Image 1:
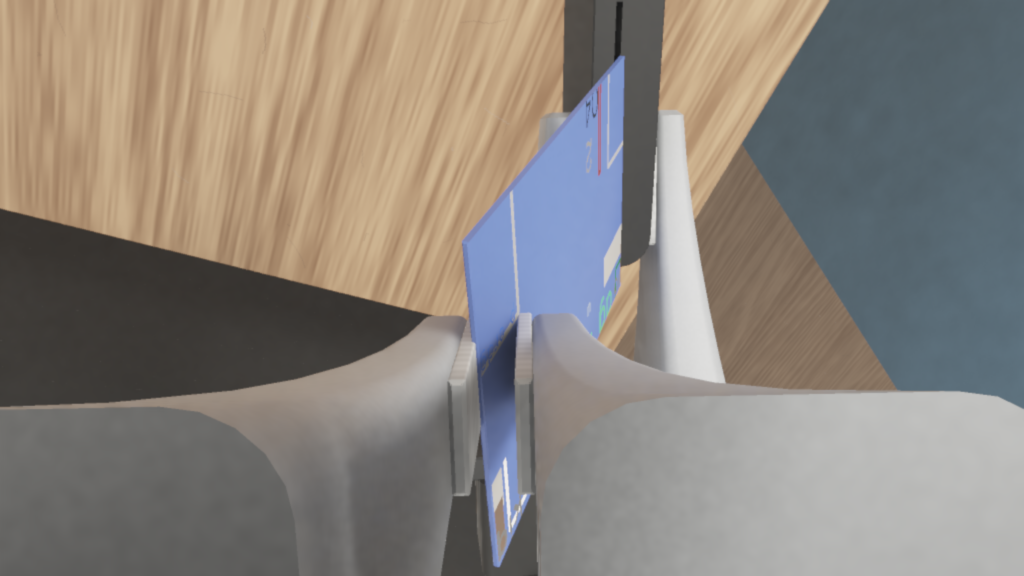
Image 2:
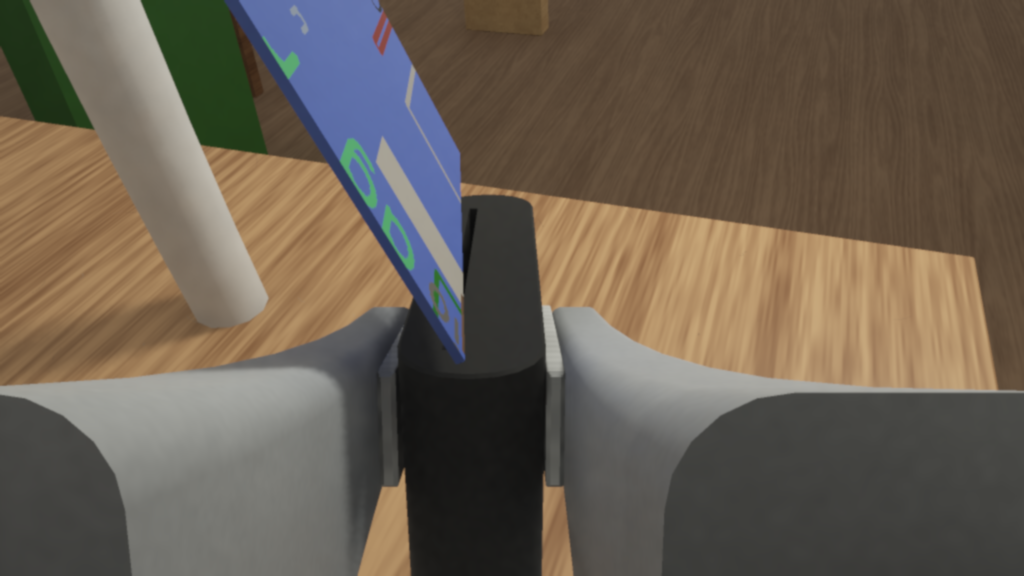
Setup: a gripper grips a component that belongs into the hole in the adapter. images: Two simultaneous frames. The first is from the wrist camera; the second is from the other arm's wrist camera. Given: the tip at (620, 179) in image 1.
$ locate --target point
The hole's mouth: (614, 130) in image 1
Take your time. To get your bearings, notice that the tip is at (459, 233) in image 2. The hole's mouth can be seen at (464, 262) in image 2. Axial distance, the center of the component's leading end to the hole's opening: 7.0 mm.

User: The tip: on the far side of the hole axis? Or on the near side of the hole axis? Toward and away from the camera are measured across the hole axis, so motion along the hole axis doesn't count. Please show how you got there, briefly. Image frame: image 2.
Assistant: Image 2: tip at (459, 233), hole at (464, 262)
Image 1: tip at (620, 179), hole at (614, 130)
Let g be the gap along the axis, d the offset away from image 2's camera, and s the offset to the right in image 2
s ≈ -0.6 mm
In image 2 it looks 3.4 mm out along the axis: 0.94 g + 0.33 d = 3.4
In image 1 it looks 7.8 mm across the axis (down is positive): -0.78 d - 0.63 s = 7.8
Solving: g = 7.0 mm, d = -9.5 mm
So: Near side
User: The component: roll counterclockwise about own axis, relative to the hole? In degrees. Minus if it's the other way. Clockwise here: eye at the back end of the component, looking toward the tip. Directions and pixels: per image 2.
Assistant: 2
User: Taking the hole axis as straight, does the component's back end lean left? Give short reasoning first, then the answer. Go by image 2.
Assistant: Tip at (459, 233)
20 mm back along its center line: (374, 85)
If it were straight, that would be at (454, 61)
The difference has a component of 79.8 px left
At about 9.16 px/mm, that's 79.8 / 9.16 = 8.7 mm
Its back end leans asin(8.7 / 20) = 26° that way, so its tip points right
So: Yes
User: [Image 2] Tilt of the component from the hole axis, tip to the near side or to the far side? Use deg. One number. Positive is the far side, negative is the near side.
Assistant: 9
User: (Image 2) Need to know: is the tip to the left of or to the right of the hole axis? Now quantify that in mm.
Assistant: Left, 0.6 mm
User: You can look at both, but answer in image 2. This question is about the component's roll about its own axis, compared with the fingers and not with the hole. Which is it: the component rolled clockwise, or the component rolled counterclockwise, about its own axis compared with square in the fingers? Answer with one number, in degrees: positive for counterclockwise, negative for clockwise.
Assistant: 1
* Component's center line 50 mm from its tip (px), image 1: (558, 290)
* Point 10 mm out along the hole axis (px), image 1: (625, 138)
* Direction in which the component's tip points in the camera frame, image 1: [0.32, -0.49, 0.81]
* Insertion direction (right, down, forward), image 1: [-0.11, -0.36, 0.93]
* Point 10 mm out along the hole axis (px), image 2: (462, 189)
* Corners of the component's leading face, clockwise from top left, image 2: (455, 159), (460, 157), (465, 353), (456, 357)
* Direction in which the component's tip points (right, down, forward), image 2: [0.43, 0.77, 0.48]
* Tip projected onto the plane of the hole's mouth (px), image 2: (460, 287)
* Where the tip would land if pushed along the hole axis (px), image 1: (612, 172)
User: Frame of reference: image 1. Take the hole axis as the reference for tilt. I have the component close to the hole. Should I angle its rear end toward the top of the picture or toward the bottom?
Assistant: Top
